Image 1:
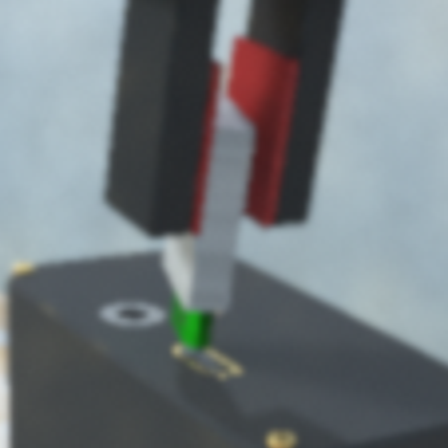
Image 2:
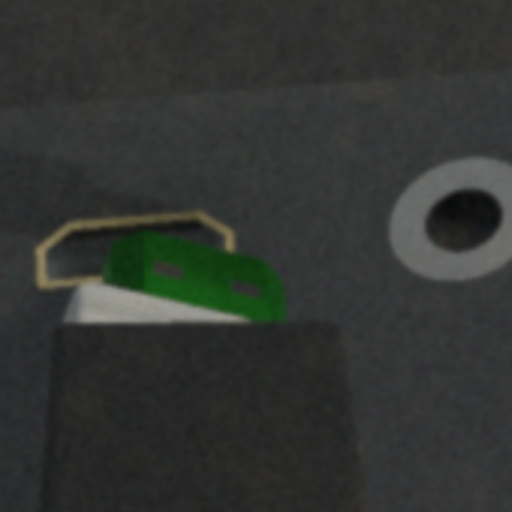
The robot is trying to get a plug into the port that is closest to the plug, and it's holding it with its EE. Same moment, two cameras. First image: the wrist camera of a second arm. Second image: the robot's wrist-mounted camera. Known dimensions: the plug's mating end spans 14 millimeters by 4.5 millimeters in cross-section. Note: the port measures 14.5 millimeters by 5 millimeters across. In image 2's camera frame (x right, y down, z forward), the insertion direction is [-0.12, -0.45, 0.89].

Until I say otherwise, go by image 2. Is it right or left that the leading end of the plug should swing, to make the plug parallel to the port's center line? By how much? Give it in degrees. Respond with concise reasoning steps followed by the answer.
Leading end at (196, 264)
10 mm back along its center line: (199, 355)
If it were straight, that would be at (216, 354)
The difference has a component of 16.7 px left
At about 13.77 px/mm, that's 16.7 / 13.77 = 1.2 mm
Its tail end leans asin(1.2 / 10) = 7° that way, so its leading end points right
=> Left, 7°

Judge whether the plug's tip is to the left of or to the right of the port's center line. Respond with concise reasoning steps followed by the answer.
Leading end at (196, 264), port at (135, 248)
Gap along the axis ≈ 3.5 mm
Pushed straight in, it lands at (190, 236)
Its miss has a component of 55.9 px right
Scale that way ≈ 12.5 px/mm
Offset = 55.9 / 12.5 = 4.5 mm
=> Right

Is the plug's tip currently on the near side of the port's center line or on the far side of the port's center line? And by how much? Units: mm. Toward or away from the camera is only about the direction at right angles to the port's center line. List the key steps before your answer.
Image 2: leading end at (196, 264), port at (135, 248)
Image 1: leading end at (188, 333), port at (203, 359)
Let g be the gap along the axis, d the offset away from image 2's camera, and s the offset to the right in image 2
s ≈ 4.5 mm
In image 2 it looks 2.1 mm out along the axis: 0.64 g + 0.77 d - 0.02 s = 2.1
In image 1 it looks 4.5 mm out along the axis: 0.94 g + 0.23 d + 0.27 s = 4.5
Solving: g = 3.5 mm, d = -0.1 mm
=> Near side, 0.1 mm

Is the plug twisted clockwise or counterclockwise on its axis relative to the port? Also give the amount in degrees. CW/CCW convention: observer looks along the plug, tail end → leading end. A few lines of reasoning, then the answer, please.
Across its leading end, its midline runs from (110, 244) to (281, 285)
Matched to the port, that would run from (107, 265) to (286, 264)
So it's rolled about 17° clockwise
=> Clockwise, 17°
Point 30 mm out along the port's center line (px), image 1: (214, 196)
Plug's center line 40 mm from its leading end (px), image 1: (217, 121)
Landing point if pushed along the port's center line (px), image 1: (187, 352)
